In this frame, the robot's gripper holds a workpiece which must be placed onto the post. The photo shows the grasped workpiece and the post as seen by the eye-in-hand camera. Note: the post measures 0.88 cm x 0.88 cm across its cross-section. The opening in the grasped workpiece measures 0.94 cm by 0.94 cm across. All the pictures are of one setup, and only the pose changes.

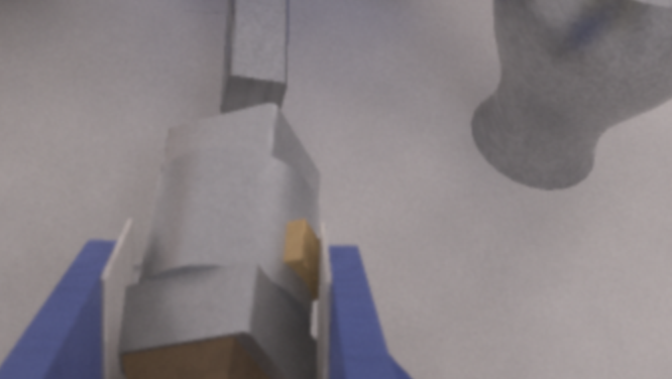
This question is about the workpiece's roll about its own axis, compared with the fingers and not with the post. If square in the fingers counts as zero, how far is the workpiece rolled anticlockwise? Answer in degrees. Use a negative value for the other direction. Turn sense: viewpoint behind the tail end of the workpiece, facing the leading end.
+25

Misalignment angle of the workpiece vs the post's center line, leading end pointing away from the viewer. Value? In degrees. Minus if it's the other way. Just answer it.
0
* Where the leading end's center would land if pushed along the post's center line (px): (247, 105)
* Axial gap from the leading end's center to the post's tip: 9.1 mm

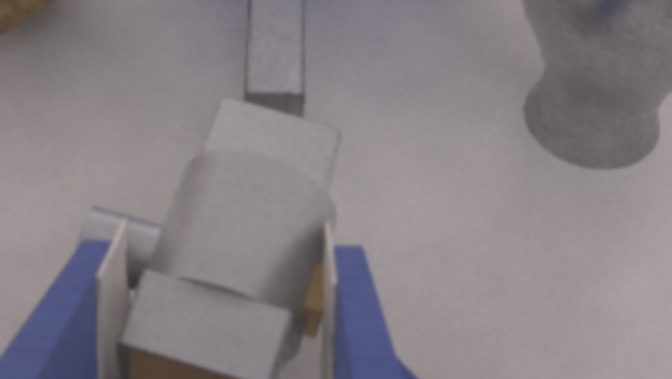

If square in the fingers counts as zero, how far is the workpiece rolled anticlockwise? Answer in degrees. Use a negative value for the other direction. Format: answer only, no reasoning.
-3

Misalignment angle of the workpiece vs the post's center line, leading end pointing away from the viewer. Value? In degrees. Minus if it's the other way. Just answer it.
-9
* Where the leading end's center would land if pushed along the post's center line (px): (278, 104)
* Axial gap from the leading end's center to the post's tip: 7.5 mm

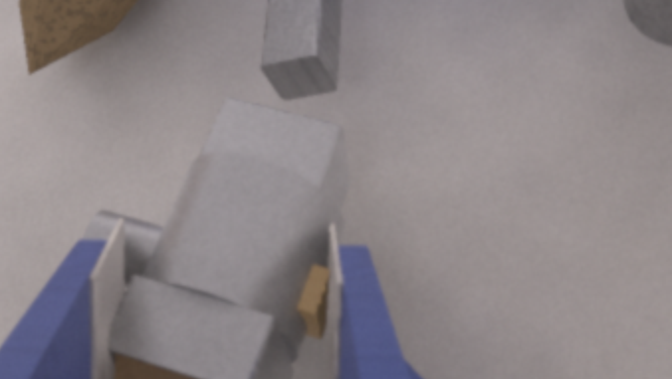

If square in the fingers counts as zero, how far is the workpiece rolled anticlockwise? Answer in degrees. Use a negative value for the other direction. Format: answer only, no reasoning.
+7

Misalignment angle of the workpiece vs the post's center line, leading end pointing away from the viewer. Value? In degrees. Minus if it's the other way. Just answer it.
-7
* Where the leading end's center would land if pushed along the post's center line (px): (293, 84)
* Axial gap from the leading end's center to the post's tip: 9.6 mm

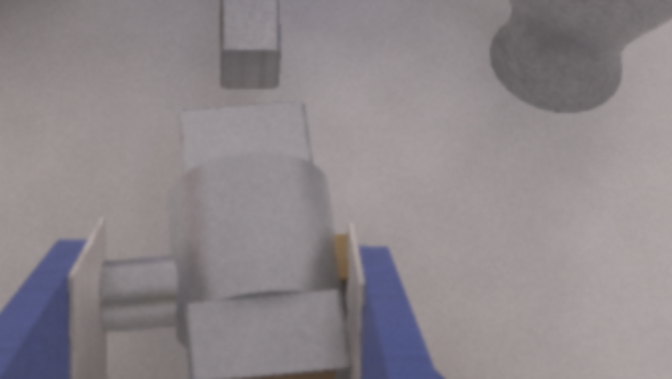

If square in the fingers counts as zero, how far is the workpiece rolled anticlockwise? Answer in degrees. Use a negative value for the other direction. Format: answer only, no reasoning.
-1

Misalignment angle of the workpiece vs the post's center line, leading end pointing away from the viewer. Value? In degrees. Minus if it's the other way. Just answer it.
-7
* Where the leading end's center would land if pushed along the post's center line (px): (240, 67)
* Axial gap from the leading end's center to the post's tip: 12.3 mm

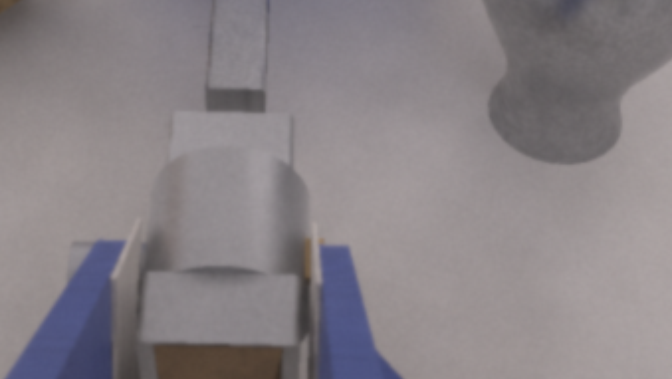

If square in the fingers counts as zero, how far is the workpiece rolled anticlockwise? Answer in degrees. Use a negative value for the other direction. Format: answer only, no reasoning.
0

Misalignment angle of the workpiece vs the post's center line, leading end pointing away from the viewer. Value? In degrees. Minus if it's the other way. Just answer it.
0
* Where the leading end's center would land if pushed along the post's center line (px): (235, 109)
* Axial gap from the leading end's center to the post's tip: 8.0 mm
